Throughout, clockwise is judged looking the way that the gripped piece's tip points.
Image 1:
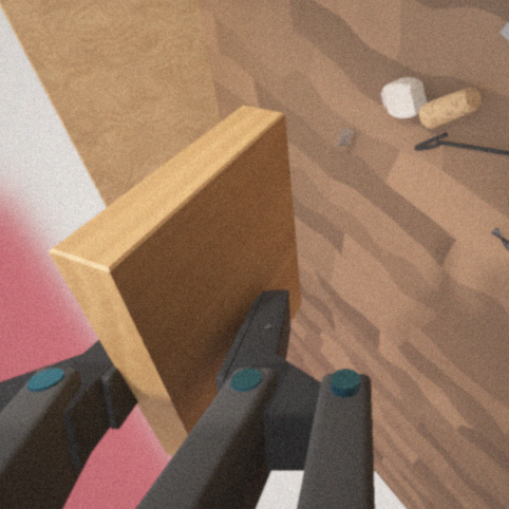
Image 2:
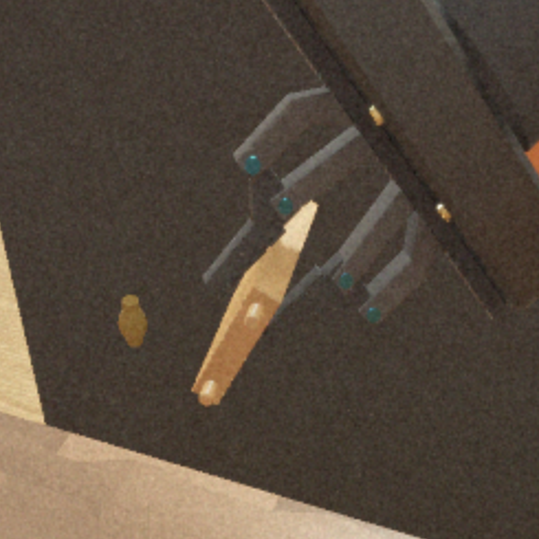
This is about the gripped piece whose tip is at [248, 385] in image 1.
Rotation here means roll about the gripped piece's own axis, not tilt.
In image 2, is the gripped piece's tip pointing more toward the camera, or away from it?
Toward
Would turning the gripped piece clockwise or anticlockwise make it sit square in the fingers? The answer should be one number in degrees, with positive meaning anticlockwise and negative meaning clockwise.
19
